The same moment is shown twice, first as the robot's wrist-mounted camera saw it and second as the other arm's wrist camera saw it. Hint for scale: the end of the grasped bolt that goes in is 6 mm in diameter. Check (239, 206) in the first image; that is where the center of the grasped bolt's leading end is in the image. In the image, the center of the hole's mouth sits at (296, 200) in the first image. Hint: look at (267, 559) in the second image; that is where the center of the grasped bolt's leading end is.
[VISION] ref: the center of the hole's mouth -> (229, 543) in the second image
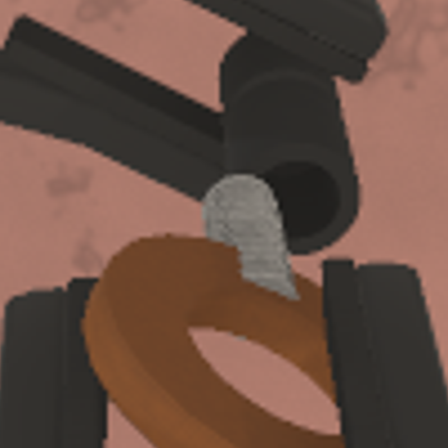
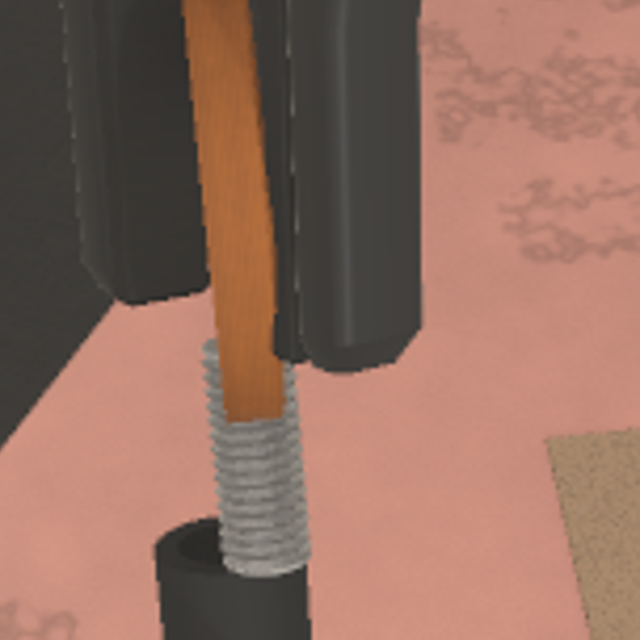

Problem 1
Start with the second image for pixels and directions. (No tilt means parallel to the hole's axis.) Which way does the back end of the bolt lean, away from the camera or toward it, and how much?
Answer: Away from the camera, 1.7 degrees.
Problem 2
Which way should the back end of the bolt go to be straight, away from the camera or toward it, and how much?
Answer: Toward the camera, 1.7 degrees.
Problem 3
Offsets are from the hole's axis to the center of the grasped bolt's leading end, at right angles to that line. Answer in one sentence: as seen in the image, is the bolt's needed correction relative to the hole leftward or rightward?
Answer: Its needed correction is leftward.
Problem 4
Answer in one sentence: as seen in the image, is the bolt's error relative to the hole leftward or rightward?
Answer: Its error is rightward.
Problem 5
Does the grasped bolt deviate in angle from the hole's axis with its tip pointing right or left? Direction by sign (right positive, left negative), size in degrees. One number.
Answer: 1.0
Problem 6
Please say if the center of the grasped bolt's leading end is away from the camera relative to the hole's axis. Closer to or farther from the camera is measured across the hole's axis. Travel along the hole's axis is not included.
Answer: No
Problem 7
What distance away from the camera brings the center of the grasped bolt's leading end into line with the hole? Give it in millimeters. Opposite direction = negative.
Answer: 3.8
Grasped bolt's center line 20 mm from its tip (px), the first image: (265, 350)
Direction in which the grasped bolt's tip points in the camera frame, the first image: [-0.08, -0.44, 0.90]
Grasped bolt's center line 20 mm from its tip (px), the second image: (238, 259)
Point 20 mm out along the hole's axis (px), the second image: (204, 253)
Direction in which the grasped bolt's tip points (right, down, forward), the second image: [0.09, 0.93, 0.36]
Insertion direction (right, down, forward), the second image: [0.07, 0.92, 0.38]
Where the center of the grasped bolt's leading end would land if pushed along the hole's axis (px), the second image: (267, 562)
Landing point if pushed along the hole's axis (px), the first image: (239, 205)
